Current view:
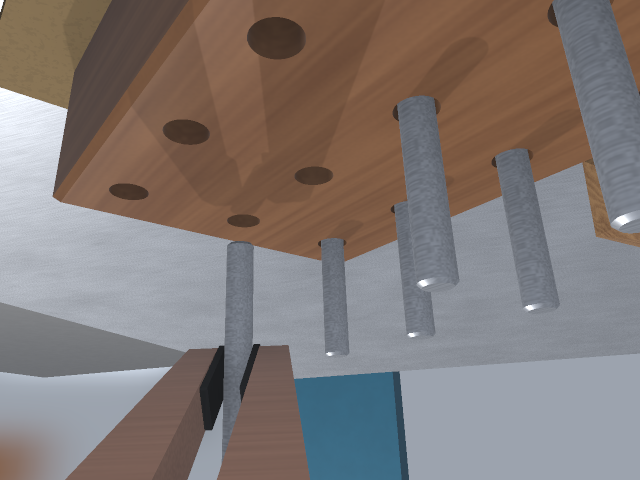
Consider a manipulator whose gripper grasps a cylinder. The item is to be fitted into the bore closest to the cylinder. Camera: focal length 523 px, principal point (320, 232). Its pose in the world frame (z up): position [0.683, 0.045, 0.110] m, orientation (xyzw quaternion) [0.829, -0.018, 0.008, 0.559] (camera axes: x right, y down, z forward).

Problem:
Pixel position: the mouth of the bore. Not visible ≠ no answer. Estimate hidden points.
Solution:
(243, 221)
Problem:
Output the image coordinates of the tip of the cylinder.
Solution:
(240, 243)
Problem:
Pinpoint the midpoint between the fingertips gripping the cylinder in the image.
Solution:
(241, 362)
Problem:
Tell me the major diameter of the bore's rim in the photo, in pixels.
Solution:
33 px
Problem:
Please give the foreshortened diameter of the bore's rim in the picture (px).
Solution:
13 px
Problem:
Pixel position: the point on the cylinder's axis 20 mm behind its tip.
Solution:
(239, 323)
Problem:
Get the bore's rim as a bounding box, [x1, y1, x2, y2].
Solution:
[227, 214, 260, 227]
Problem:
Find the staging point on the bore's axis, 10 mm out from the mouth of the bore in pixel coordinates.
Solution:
(242, 256)
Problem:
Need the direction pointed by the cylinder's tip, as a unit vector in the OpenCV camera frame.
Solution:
[-0.02, -0.97, 0.26]
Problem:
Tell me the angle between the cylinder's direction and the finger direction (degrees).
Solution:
61.2 degrees
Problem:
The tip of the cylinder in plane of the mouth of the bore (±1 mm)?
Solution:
No
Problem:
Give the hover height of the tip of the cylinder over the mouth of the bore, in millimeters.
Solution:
7.7 mm
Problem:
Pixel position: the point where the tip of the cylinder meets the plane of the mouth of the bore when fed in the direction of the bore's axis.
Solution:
(241, 215)
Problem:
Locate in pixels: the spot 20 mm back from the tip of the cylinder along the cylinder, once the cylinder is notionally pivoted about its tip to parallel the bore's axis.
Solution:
(238, 322)
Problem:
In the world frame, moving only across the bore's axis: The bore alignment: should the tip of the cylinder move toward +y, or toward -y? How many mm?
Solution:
-y, 3.5 mm
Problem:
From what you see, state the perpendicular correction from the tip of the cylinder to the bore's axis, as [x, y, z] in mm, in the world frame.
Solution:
[0.1, -3.5, 0.0]
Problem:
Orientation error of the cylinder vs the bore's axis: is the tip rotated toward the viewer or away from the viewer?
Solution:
Toward
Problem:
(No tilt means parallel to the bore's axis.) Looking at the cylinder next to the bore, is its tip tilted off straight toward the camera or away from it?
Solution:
Its tip is tilted off toward the camera.
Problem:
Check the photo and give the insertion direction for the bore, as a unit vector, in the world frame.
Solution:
[0.00, 0.00, -1.00]
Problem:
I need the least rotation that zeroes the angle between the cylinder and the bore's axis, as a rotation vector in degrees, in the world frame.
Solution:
[-7, 1, 0]
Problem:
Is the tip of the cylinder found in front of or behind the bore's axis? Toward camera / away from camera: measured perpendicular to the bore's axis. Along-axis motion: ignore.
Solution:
In front
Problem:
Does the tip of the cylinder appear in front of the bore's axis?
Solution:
Yes
